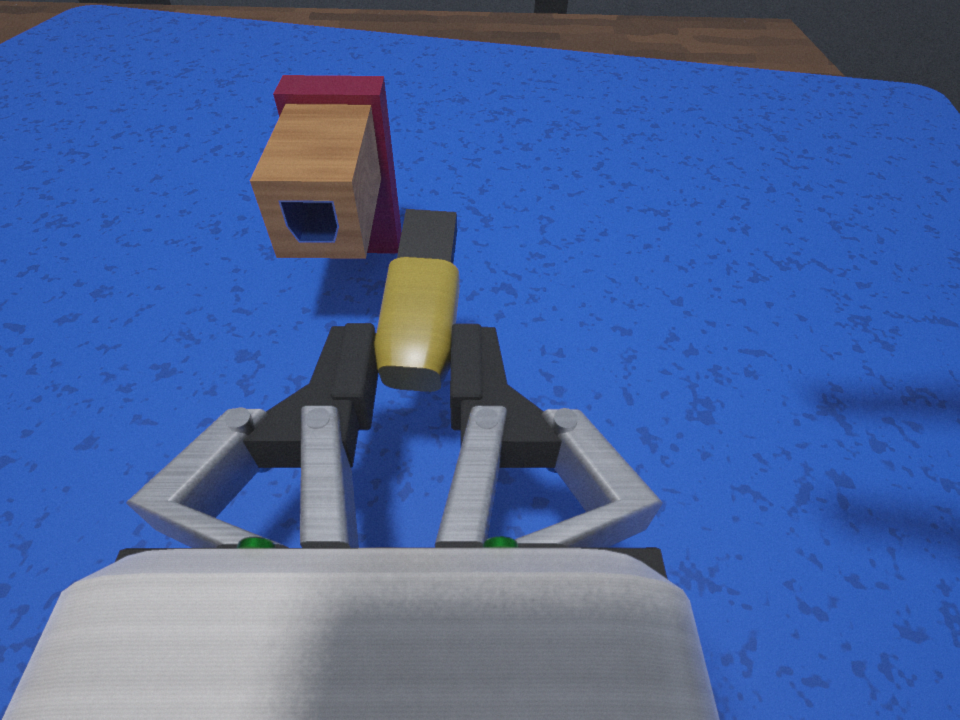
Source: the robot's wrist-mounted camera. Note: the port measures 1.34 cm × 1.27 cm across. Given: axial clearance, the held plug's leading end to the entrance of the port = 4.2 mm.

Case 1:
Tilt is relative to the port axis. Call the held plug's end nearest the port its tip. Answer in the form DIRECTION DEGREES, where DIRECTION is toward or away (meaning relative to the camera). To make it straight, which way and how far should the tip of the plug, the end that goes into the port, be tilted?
away 12.8
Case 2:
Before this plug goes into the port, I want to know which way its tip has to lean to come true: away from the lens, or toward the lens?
Away from the lens
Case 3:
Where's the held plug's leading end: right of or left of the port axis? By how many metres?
Right, 0.031 m
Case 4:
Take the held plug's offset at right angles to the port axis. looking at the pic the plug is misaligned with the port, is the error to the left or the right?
to the right
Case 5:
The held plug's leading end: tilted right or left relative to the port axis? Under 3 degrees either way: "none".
none
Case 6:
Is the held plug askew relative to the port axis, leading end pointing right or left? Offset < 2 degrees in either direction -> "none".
none
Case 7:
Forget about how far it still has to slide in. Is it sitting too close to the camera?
Yes
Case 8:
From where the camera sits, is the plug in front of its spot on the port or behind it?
in front
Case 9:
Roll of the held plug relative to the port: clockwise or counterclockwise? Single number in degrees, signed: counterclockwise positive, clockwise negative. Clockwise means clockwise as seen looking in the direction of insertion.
0.0
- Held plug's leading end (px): x=432, y=225
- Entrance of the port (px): x=311, y=222
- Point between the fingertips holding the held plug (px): x=415, y=341
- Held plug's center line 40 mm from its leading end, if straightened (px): x=424, y=339
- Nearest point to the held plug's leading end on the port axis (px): x=308, y=231
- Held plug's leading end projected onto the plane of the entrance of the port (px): x=433, y=216
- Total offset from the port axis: 0.033 m
